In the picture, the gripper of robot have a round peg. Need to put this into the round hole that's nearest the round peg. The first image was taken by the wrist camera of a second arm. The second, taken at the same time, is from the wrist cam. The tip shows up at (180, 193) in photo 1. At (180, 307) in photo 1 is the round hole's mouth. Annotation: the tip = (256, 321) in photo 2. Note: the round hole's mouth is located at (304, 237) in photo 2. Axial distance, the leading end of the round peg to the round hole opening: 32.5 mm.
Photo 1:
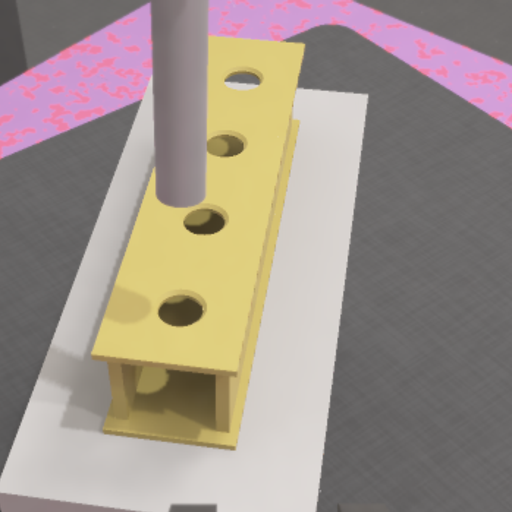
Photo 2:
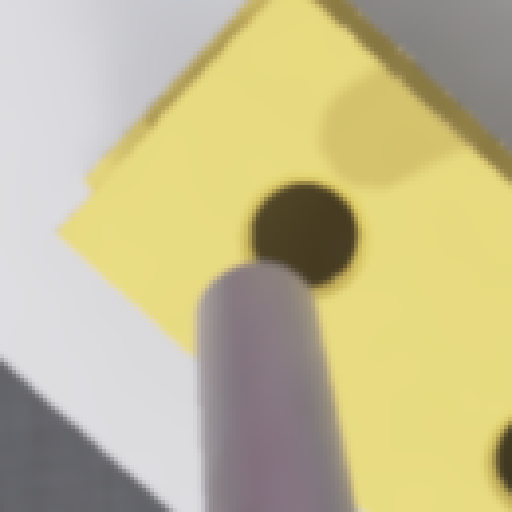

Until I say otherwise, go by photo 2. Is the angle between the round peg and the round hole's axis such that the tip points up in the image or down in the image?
Up

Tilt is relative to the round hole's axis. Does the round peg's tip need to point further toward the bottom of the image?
Yes

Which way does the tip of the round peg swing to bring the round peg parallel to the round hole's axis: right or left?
Right

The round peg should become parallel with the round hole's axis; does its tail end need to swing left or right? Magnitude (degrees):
Left, 4°

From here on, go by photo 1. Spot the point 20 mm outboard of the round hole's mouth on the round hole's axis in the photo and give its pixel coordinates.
(176, 235)

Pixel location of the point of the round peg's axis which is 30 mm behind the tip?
(179, 37)

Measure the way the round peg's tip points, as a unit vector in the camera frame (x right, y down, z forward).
[-0.02, 0.70, 0.71]

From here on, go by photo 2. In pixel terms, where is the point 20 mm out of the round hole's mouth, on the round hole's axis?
(301, 289)

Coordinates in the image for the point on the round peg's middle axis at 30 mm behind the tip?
(274, 468)

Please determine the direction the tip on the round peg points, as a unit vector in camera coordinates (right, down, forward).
[0.00, -0.32, 0.95]

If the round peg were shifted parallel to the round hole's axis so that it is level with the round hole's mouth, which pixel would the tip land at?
(267, 232)

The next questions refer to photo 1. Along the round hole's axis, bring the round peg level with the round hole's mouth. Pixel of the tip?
(186, 317)

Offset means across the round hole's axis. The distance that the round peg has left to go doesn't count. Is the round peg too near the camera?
Yes

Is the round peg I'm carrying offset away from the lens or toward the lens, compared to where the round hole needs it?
It's offset toward the lens.
